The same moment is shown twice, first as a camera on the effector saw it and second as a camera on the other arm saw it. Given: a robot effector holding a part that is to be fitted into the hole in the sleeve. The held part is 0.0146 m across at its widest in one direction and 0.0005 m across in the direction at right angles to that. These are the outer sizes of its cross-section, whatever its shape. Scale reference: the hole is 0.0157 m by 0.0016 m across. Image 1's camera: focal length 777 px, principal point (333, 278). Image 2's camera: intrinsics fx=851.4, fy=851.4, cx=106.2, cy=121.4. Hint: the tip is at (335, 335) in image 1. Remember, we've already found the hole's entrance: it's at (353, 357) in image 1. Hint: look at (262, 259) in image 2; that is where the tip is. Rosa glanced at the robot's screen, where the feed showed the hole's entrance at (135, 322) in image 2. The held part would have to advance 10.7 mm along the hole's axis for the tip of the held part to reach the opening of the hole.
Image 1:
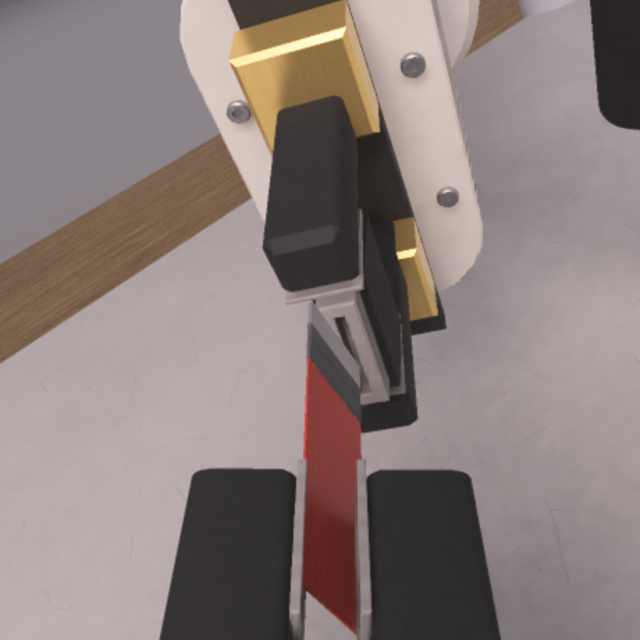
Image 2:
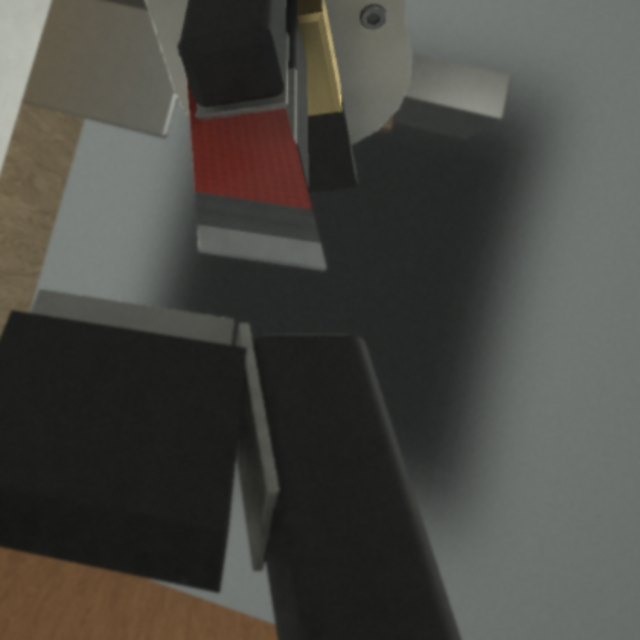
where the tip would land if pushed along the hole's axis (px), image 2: (256, 330)
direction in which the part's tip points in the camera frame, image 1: [0.00, -0.68, 0.74]
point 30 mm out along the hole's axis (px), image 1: (341, 510)
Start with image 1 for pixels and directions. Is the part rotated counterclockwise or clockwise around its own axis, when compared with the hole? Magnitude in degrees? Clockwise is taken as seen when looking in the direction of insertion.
9° counterclockwise
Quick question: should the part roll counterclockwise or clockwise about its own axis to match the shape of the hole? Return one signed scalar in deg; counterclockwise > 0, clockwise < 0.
-9
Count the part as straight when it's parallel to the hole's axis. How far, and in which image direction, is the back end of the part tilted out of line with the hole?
4° to the right
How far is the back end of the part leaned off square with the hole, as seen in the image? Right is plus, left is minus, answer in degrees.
4°
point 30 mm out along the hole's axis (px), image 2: (175, 157)
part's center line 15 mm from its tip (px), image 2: (249, 176)
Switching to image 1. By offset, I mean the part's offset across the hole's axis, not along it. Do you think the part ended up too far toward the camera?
Yes
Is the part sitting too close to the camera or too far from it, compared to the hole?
Too close
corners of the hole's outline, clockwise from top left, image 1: (333, 319), (344, 317), (371, 393), (361, 395)
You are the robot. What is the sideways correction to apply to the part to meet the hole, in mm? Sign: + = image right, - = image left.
+2.9 mm
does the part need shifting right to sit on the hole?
yes
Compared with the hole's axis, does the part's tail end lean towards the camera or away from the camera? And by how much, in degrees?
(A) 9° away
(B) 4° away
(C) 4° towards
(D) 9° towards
A
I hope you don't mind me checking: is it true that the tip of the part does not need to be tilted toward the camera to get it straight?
Yes
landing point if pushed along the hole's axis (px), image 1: (340, 291)
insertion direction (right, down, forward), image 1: [0.07, -0.55, 0.83]
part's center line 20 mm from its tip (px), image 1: (334, 459)
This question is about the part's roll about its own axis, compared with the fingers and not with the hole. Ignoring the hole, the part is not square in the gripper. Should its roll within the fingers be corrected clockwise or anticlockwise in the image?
Clockwise
